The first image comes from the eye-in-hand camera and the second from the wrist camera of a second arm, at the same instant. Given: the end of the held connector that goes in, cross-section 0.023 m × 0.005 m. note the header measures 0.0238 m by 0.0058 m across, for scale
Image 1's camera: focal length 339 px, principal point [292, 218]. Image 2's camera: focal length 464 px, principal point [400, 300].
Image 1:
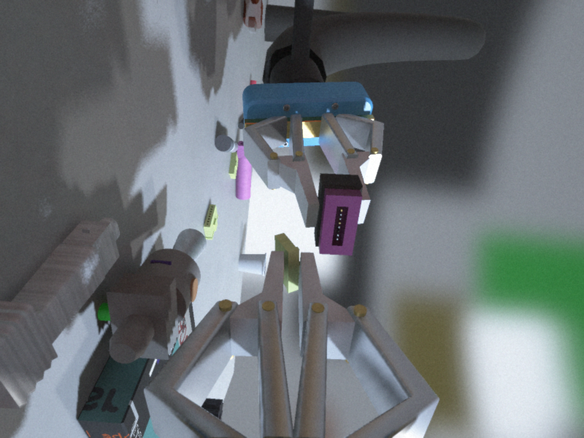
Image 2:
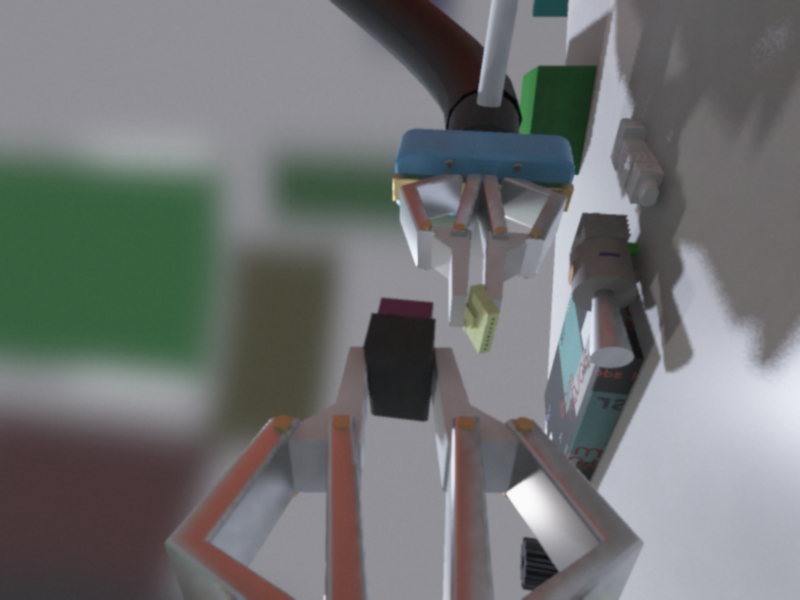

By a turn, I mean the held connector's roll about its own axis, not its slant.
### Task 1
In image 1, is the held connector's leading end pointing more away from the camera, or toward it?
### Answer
away
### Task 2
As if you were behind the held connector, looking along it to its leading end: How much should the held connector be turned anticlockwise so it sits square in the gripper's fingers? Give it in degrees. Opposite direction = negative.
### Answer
-3
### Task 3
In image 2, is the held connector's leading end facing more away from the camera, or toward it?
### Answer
toward
